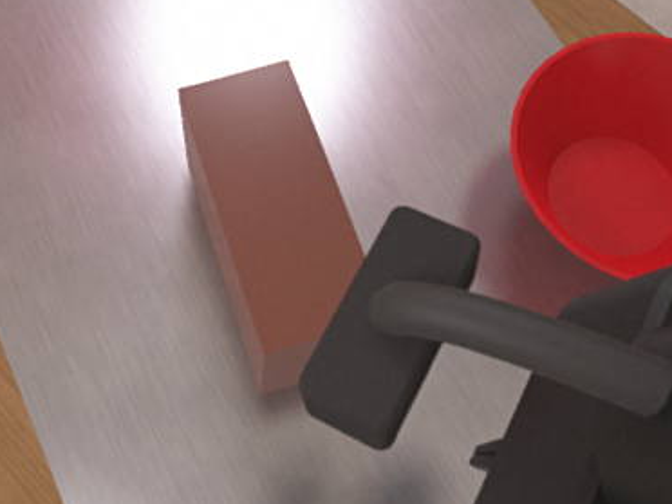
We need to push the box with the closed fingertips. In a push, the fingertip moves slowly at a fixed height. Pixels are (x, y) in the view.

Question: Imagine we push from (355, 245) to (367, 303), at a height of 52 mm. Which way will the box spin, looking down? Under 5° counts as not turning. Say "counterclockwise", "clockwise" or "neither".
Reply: neither
